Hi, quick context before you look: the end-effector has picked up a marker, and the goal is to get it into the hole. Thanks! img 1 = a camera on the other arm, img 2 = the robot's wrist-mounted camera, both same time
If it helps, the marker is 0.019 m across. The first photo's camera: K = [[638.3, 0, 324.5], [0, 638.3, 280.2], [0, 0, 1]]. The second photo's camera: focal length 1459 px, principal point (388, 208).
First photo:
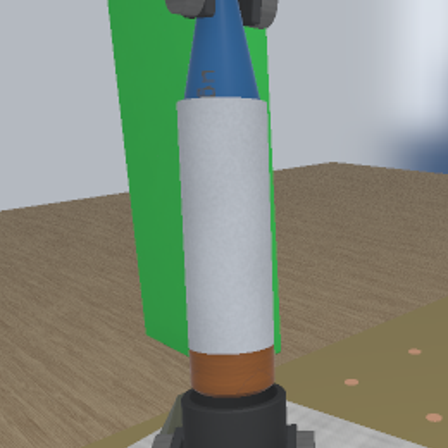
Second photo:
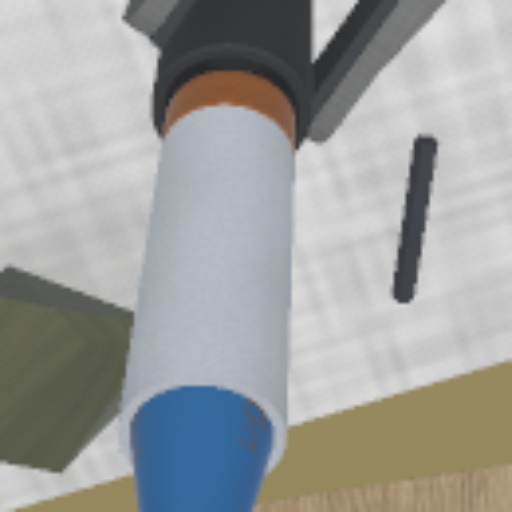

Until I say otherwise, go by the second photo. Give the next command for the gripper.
It's lined up and straight, so slide it straight in.
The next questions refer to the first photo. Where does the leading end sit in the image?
(233, 385)
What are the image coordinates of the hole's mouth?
(234, 393)
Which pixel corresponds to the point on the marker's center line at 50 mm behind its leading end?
(224, 160)
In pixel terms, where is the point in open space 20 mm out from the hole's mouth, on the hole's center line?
(230, 306)
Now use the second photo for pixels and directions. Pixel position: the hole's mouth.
(231, 114)
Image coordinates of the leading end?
(231, 121)
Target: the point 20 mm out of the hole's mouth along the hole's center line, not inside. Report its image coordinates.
(223, 197)
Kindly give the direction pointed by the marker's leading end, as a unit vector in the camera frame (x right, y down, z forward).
[-0.03, -0.62, 0.78]
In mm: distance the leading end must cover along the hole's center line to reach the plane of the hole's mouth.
1.9 mm
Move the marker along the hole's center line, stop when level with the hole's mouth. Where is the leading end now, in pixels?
(231, 113)
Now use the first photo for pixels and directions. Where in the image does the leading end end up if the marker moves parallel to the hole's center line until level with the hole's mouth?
(233, 393)
